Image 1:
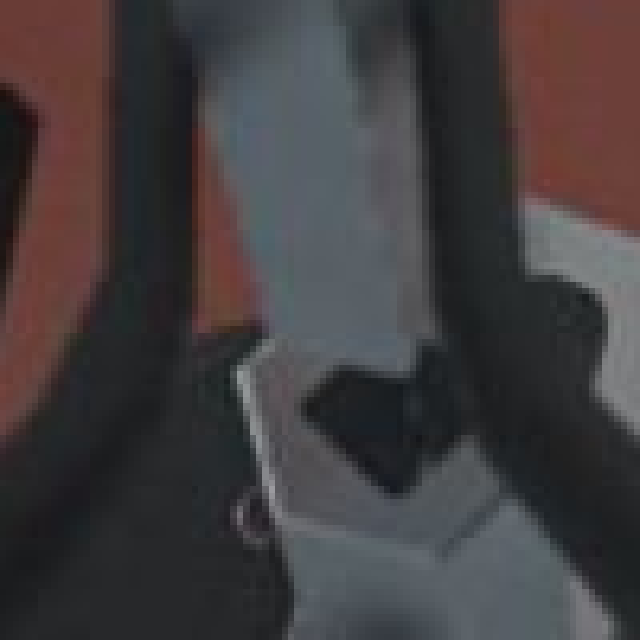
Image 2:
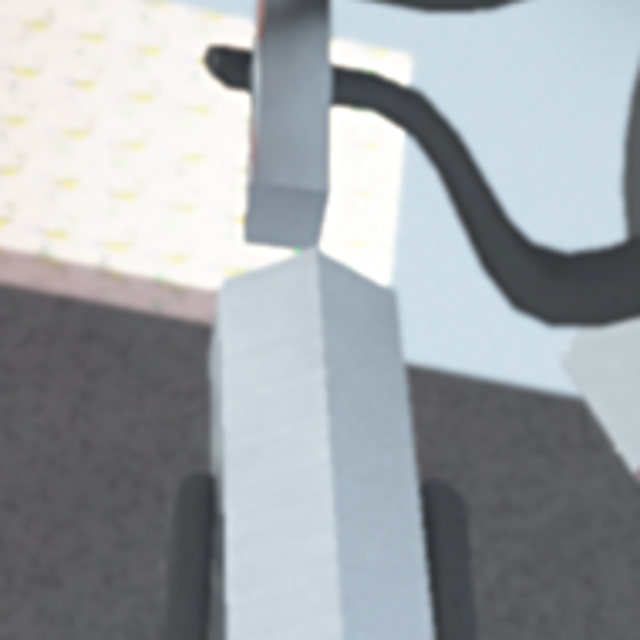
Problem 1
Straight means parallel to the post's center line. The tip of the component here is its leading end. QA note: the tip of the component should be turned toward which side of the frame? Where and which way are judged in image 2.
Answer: Right
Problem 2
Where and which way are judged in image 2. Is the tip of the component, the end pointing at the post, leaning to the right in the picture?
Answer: No
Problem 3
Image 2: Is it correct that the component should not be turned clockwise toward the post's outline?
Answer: No
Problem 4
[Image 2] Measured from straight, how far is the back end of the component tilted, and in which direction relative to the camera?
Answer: 2°, away from the camera
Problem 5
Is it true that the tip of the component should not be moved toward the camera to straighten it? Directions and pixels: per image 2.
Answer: Yes
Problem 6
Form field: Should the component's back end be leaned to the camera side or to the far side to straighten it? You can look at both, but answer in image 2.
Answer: The back end should be leaned 2° to the camera side.
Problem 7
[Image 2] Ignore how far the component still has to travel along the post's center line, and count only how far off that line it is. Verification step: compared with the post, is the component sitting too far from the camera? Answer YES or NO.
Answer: YES
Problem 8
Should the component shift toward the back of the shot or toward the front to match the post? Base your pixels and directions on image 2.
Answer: Toward the front
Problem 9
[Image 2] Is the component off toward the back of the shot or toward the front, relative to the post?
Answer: Toward the back
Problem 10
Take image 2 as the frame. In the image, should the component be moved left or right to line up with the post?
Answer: Left
